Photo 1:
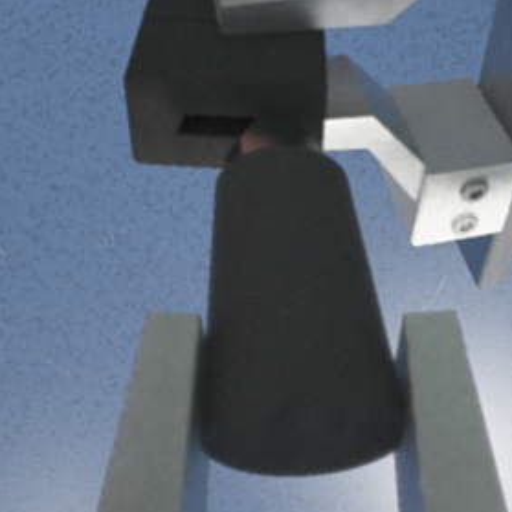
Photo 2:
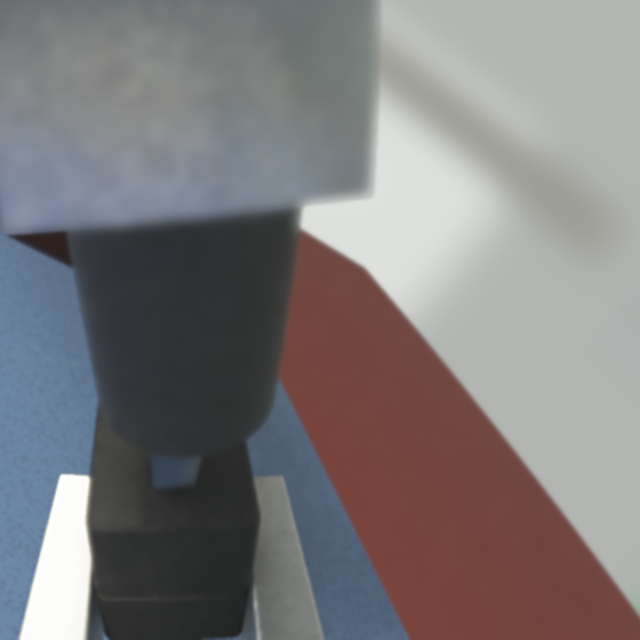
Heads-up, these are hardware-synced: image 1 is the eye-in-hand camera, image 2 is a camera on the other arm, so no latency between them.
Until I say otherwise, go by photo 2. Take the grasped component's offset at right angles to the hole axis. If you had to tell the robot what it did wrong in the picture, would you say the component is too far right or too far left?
I'd say it's too far right.
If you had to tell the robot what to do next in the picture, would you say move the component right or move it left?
I'd say move it left.
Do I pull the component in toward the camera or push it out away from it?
Push it out away from the camera, 6 mm.
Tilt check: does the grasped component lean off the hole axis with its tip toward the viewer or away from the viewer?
Away
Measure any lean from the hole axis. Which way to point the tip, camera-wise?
Toward the camera.
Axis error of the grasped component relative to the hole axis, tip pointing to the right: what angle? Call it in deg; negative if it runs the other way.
1
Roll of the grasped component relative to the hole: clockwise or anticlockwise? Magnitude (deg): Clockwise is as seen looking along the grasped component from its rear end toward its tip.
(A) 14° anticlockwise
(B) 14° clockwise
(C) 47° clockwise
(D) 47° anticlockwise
B
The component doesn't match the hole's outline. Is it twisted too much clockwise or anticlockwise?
clockwise
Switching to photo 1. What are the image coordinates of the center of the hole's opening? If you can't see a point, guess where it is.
(225, 127)
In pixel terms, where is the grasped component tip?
(276, 125)
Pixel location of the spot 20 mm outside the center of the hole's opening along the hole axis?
(211, 247)
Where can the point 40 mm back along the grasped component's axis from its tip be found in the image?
(304, 419)
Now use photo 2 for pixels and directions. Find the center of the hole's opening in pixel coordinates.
(169, 434)
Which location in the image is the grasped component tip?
(188, 471)
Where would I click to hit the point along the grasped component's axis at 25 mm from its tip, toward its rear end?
(184, 241)
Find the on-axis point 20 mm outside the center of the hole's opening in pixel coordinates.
(167, 263)
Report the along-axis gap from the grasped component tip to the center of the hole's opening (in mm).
1 mm
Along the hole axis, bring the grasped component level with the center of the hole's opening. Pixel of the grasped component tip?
(188, 478)
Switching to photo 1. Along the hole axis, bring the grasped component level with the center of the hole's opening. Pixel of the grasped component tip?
(276, 119)
